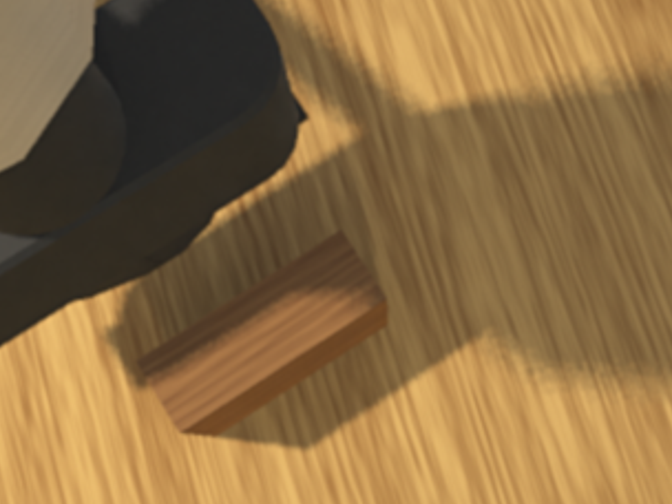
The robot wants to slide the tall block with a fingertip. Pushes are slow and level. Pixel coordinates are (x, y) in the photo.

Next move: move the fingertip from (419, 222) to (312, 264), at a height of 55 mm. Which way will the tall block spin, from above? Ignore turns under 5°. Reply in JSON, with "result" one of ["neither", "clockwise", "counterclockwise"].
{"result": "counterclockwise"}
